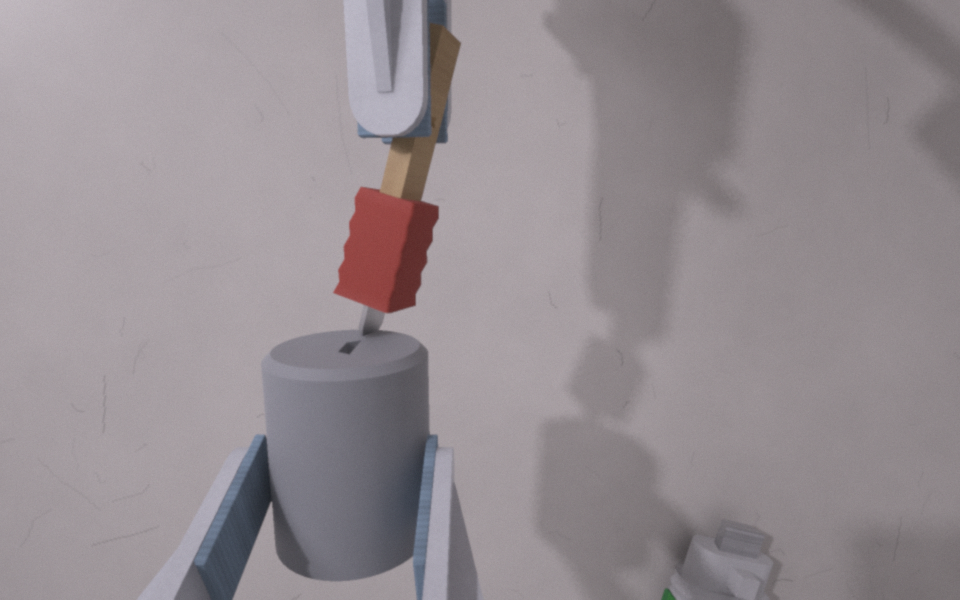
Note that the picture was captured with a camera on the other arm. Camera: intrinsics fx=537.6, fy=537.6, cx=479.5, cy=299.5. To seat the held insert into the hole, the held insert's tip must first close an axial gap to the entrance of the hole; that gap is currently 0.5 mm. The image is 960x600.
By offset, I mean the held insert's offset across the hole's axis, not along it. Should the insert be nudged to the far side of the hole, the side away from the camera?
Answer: No

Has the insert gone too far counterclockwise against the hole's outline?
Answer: No

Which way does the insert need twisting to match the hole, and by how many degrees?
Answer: Counterclockwise, 19°

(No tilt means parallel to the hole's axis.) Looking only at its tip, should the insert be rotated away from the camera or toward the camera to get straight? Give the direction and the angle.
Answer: Toward the camera, 6°

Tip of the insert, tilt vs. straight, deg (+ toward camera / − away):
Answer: -6°

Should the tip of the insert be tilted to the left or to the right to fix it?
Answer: The tip should be tilted to the right.

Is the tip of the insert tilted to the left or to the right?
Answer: The tip is tilted to the left.

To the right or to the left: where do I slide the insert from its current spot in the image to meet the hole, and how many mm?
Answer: To the left, 4.2 mm

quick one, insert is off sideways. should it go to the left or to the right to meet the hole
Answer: to the left
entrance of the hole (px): x=349, y=347
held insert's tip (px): x=367, y=332
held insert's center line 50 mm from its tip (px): x=420, y=117
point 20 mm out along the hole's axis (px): x=344, y=254
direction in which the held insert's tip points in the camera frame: [-0.27, 0.94, 0.21]
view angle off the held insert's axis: 72°
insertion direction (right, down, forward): [0.00, 0.98, 0.18]
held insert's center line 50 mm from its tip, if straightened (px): x=359, y=109
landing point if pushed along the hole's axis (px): x=367, y=334
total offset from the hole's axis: 10.7 mm
